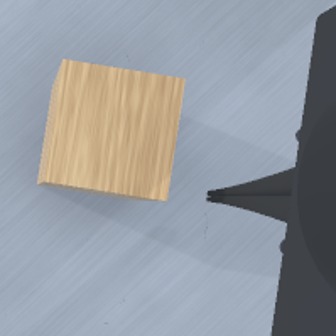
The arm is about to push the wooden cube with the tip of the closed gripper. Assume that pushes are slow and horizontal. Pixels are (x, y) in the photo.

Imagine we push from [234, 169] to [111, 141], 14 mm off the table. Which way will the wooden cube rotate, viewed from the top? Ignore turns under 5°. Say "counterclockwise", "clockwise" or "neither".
neither
